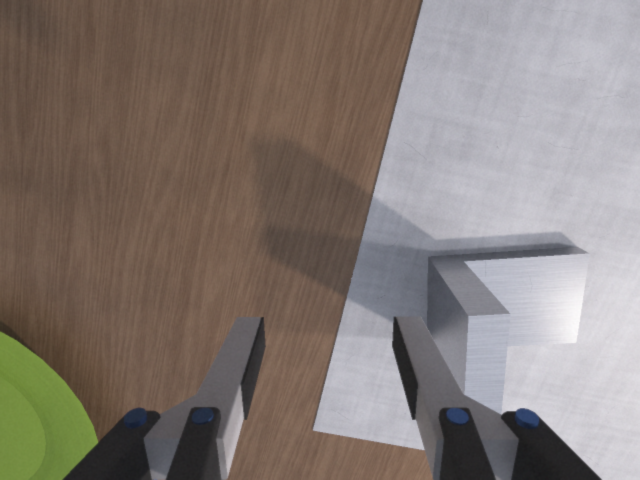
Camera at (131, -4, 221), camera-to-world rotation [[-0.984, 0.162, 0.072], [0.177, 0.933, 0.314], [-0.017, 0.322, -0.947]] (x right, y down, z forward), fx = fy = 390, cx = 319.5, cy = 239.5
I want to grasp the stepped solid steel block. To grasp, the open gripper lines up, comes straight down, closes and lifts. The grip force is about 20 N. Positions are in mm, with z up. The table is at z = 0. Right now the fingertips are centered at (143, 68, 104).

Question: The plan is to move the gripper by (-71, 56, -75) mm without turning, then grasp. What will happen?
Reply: It's held firmly, and lifts cleanly.

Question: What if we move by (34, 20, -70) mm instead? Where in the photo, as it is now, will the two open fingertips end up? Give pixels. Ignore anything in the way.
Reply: (230, 301) and (312, 300)

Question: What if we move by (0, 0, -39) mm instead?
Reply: (278, 283) and (378, 282)
